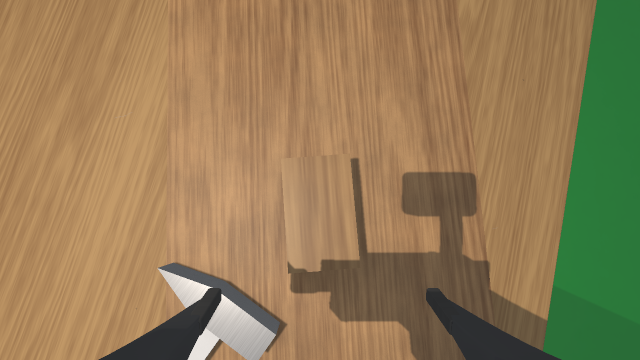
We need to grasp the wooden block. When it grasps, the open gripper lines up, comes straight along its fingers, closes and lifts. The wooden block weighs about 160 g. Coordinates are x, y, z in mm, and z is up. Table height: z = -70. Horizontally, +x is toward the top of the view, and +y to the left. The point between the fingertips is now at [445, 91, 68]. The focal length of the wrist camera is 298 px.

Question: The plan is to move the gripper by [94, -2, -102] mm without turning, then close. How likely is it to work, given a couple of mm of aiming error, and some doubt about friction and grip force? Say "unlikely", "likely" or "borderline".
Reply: borderline
